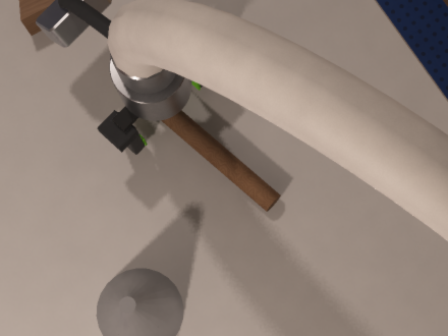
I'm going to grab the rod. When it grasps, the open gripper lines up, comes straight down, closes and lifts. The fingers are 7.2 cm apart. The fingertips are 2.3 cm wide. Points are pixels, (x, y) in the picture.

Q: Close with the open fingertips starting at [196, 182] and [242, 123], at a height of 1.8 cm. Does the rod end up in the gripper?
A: No
